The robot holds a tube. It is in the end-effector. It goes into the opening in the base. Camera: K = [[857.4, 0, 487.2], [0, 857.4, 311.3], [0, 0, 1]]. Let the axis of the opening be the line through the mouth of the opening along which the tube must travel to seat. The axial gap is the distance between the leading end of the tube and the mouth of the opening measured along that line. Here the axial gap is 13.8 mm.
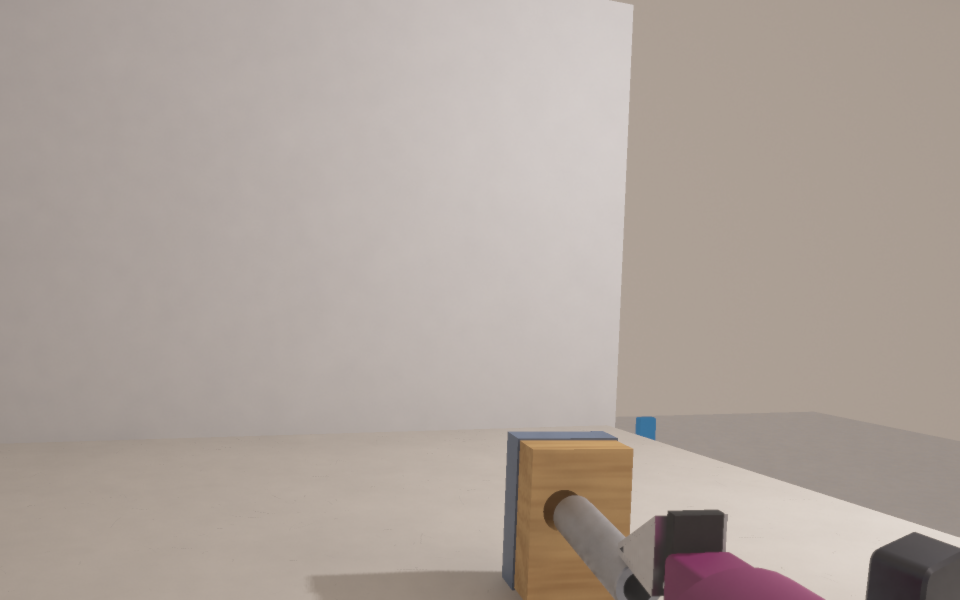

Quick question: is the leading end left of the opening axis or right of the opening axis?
right
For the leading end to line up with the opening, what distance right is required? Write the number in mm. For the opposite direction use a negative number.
-1
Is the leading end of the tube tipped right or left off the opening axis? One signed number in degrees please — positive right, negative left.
1
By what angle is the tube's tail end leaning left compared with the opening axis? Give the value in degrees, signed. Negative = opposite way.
1
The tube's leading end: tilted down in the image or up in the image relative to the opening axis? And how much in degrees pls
up, 4°
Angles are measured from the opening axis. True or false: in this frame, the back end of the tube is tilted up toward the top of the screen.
False
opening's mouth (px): [563, 510]
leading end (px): [573, 515]
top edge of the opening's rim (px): [563, 489]
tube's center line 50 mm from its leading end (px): [607, 552]
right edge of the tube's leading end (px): [593, 514]
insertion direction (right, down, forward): [-0.23, -0.04, 0.97]
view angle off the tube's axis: 27°
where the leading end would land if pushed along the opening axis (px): [565, 509]
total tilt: 4°
